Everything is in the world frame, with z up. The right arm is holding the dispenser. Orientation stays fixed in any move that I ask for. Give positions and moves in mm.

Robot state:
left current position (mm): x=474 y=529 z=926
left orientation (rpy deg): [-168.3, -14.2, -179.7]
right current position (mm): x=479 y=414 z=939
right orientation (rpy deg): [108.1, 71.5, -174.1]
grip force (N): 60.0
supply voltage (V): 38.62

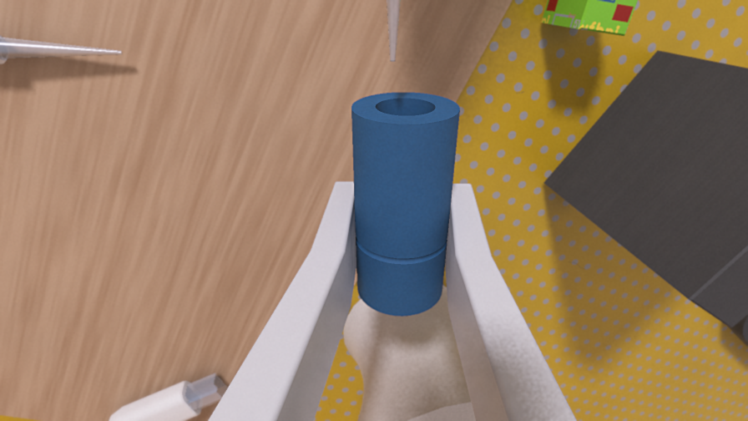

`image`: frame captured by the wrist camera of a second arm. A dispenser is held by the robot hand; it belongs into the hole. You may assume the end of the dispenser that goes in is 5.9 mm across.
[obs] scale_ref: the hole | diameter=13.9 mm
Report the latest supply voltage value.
38.62 V
